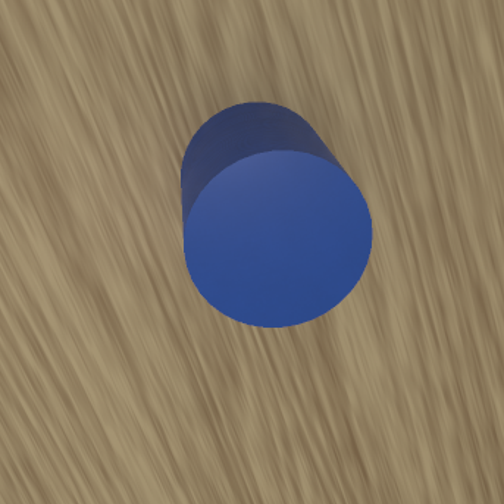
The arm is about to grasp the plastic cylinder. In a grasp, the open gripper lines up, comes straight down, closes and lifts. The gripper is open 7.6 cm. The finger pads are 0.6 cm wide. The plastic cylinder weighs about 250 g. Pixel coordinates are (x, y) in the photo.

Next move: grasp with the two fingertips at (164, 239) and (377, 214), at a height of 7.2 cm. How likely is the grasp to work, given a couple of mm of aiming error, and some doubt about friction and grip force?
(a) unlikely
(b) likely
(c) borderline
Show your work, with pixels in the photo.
Way in: clear.
The fingers overlap it by 1.7 cm from their tips.
Width at the pads: 6.2 cm
Once gripped, the pads press on it head-on.
Weight: about 250 g
Center of mass: (263, 205), 0.2 cm horizontally from the middle of where it's gripped
The pads can hold that.
Answer: b
